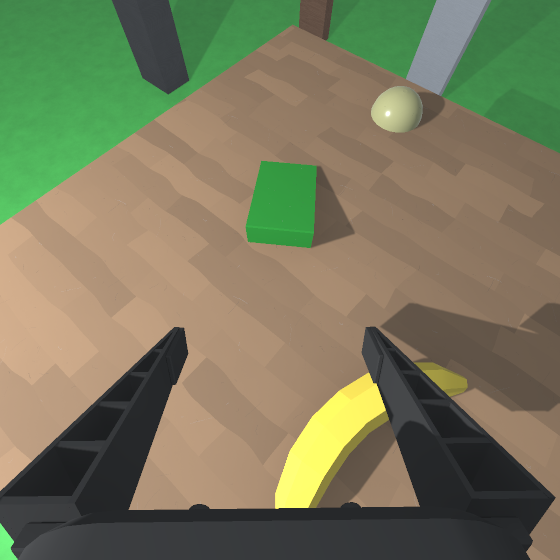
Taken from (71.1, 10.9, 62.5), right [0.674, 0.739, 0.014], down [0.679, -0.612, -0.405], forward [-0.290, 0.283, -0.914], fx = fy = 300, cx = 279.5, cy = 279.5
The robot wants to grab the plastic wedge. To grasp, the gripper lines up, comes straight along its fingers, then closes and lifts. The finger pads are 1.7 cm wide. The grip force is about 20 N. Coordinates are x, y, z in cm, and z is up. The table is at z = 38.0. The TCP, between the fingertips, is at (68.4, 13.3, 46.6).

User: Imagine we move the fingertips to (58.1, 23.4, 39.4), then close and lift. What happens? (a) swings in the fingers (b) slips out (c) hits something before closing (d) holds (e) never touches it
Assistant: d
